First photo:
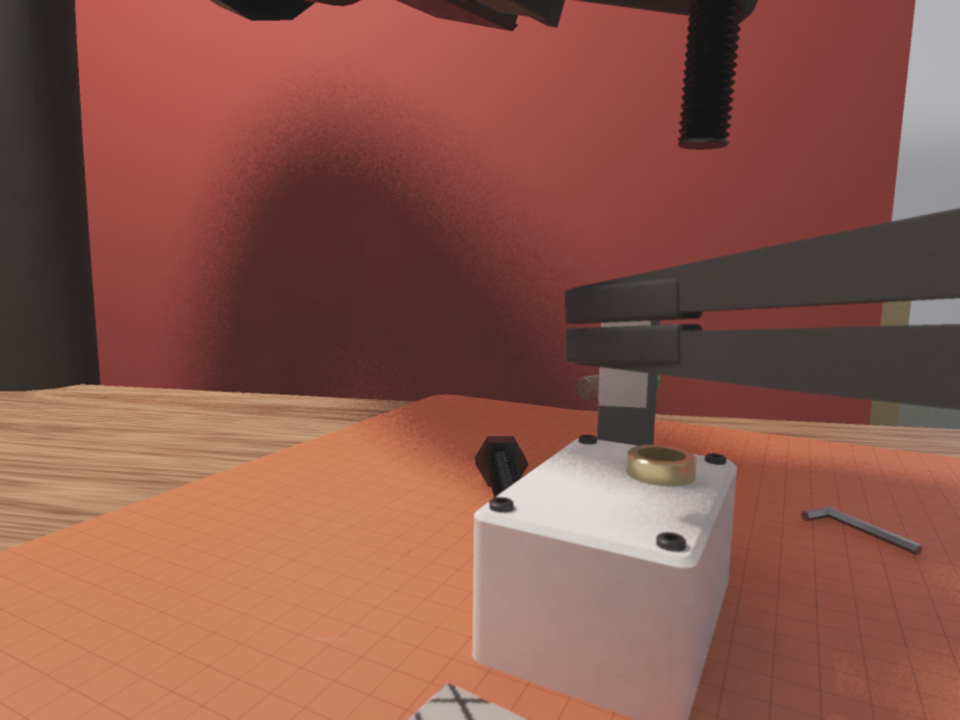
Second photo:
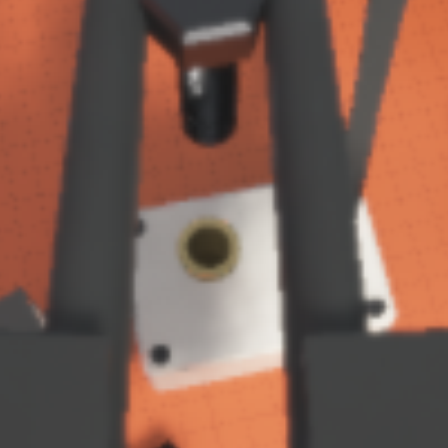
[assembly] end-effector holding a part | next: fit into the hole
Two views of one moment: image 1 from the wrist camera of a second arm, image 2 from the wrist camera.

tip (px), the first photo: (702, 145)
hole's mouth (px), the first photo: (661, 454)
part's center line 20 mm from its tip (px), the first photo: (710, 56)
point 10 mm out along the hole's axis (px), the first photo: (663, 417)
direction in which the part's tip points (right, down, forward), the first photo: [-0.04, 0.99, 0.15]
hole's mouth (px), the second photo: (208, 246)
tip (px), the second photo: (209, 121)
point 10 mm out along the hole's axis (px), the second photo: (209, 237)
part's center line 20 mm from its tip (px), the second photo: (208, 79)
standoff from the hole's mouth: 77 mm
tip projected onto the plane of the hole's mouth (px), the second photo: (208, 226)
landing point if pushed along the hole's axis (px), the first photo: (682, 458)
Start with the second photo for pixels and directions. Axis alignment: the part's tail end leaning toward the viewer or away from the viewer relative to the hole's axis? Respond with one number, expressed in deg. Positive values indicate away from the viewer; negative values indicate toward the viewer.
+1.4
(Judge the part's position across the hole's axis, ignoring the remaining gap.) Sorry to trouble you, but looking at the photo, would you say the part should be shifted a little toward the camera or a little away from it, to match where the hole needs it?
toward
